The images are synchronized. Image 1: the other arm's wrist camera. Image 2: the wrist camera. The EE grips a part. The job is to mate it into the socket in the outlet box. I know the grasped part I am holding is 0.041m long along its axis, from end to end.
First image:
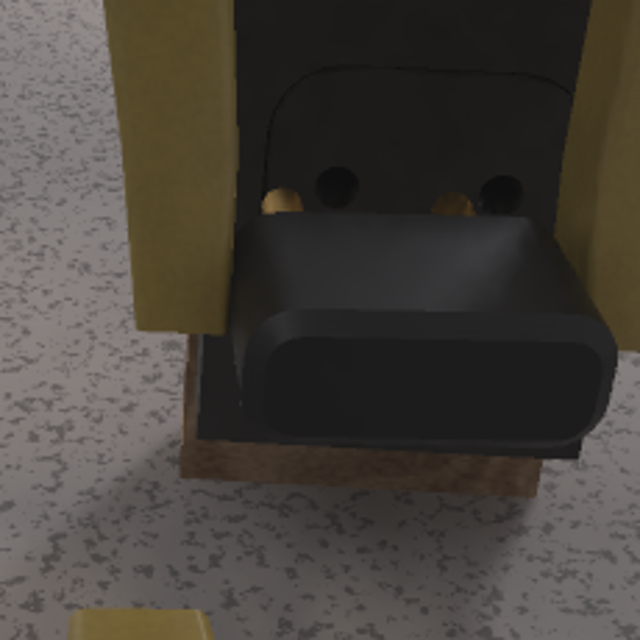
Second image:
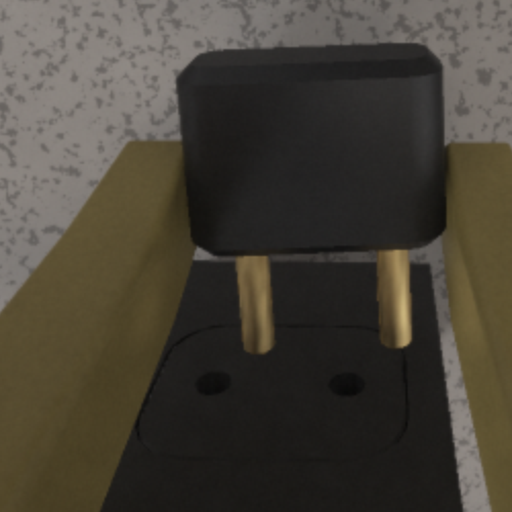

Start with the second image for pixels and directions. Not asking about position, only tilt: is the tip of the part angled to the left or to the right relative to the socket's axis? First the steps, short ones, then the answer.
Tip at (327,344)
30 mm back along its center line: (315,139)
If it were straight, that would be at (327,139)
The difference has a component of 11.4 px to the left
At about 7.68 px/mm, that's 11.4 / 7.68 = 1.5 mm
Its tail end leans asin(1.5 / 30) = 3° that way, so its tip points to the right
=> Right
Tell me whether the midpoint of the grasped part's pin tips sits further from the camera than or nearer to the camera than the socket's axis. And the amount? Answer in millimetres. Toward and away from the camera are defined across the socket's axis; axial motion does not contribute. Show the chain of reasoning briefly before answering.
The second image: tip at (327,344), socket at (280,383)
The first image: tip at (366,206), socket at (419,191)
Let g be the gap along the axis, d the offset away from the second image's camera, and s the offset to the right in the second image
s ≈ 6.7 mm
In the second image it looks 4.5 mm out along the axis: 0.8 g + 0.59 d - 0.02 s = 4.5
In the first image it looks -0.4 mm out along the axis: 0.4 g + 0.88 d - 0.27 s = -0.4
Solving: g = 6.9 mm, d = -1.6 mm
=> Nearer, 1.6 mm
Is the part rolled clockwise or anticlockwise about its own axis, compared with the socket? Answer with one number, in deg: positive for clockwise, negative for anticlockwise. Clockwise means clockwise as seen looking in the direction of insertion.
-1
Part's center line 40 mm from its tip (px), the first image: (428,382)
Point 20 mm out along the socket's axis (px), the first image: (442,264)
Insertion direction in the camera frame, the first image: [0.05, -0.51, 0.86]
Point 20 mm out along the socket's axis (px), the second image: (277,254)
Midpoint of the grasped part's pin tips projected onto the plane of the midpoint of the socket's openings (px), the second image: (327,387)
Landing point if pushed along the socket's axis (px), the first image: (360,183)
